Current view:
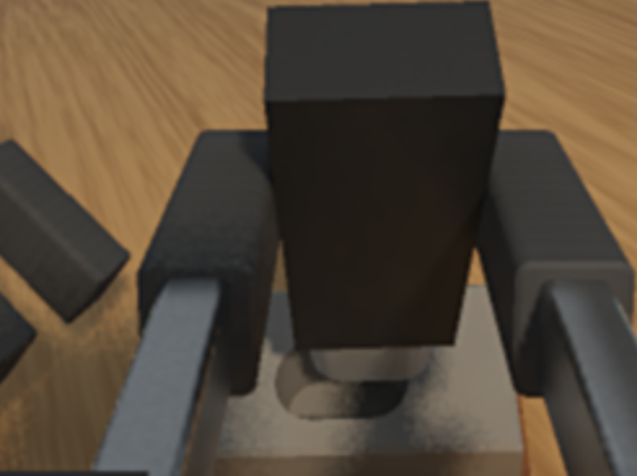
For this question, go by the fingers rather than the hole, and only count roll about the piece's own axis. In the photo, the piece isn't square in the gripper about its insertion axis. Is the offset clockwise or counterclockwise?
Counterclockwise
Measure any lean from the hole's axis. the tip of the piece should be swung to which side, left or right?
right
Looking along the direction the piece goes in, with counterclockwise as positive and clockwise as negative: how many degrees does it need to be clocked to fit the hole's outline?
-2°
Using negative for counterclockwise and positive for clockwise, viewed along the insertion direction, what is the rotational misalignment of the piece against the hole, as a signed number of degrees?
-2°
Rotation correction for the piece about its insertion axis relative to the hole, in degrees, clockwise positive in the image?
+2
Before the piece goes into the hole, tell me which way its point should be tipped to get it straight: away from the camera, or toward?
Toward
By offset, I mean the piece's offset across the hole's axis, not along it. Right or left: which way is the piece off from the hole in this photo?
It's off to the right.
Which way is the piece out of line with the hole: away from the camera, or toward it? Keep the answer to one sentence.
It is out of line away from the camera.
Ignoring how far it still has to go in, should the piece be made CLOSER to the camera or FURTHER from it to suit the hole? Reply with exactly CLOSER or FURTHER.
CLOSER
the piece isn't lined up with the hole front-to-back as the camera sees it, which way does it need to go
forward, toward the camera
